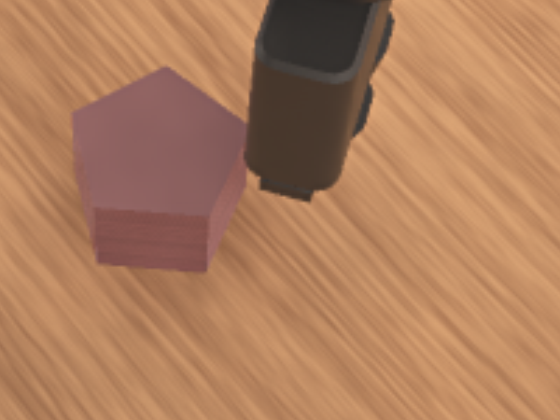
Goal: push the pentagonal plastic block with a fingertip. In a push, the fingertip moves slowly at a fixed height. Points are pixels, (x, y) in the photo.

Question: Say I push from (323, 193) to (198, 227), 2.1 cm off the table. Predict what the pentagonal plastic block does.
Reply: It slides, and turns clockwise by about 20° (seen from above).
